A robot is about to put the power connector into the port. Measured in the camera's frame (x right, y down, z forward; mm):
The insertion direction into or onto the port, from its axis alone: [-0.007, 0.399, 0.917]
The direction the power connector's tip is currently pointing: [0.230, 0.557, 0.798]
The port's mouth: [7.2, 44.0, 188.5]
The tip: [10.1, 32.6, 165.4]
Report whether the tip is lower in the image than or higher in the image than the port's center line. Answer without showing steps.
higher
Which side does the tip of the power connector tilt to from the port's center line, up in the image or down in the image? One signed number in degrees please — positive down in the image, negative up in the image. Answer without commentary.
11
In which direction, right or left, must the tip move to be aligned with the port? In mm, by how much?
left, 2.7 mm
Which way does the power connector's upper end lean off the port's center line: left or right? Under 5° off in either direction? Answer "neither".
left
